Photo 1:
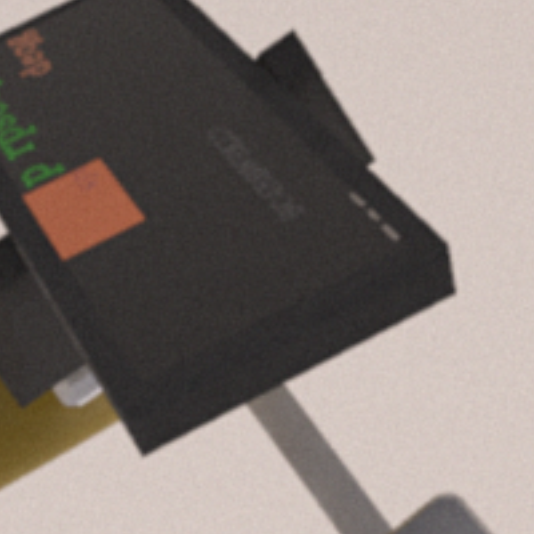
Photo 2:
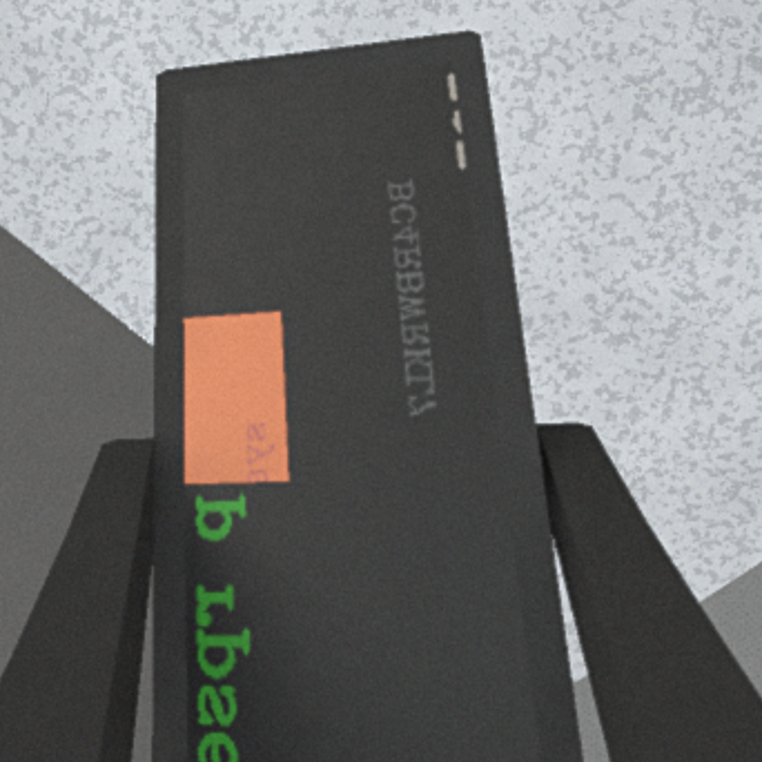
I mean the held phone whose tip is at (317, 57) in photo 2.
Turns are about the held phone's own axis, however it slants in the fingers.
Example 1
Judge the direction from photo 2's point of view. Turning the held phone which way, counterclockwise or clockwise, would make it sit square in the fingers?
clockwise
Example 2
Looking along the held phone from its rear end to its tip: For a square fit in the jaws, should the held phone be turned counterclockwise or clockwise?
clockwise
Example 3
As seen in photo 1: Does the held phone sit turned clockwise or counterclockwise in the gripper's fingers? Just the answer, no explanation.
clockwise
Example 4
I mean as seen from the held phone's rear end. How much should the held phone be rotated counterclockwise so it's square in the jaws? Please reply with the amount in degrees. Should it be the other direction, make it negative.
-10.1
